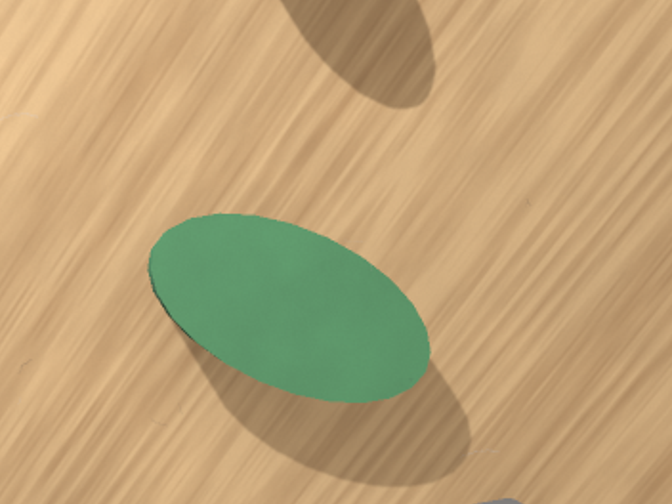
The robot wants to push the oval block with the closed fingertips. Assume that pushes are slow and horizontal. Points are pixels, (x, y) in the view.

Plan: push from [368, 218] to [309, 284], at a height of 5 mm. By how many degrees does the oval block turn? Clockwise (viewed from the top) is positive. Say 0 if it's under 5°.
0
